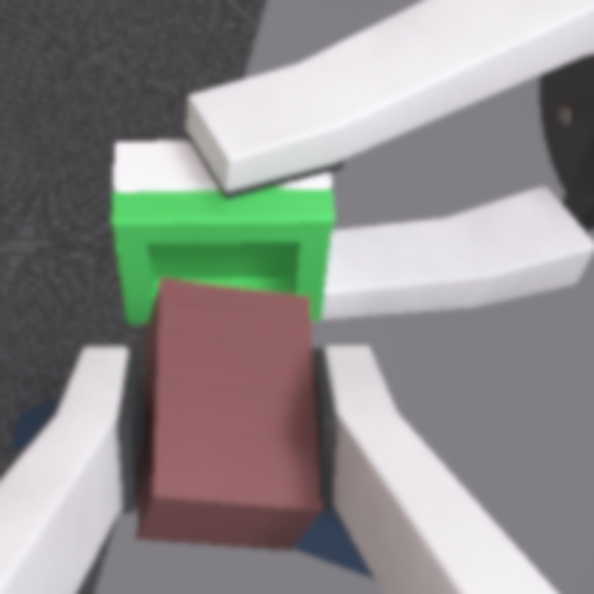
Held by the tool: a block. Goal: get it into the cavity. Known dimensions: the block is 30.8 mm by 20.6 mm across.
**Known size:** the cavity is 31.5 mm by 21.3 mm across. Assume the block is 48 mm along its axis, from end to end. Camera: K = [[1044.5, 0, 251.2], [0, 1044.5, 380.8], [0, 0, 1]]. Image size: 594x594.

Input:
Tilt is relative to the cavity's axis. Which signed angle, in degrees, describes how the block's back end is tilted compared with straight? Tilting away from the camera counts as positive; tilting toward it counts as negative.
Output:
+2°

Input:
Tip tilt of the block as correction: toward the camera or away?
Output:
As correction, the tip should be tilted 2° away from the camera.

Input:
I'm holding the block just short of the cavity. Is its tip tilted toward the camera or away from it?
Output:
Toward the camera.

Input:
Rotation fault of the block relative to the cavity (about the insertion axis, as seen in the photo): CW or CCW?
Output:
CW

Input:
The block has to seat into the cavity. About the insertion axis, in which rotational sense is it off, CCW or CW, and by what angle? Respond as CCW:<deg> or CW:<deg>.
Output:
CW:13

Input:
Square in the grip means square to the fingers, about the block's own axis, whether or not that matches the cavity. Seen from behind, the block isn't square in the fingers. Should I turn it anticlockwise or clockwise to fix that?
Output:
anticlockwise
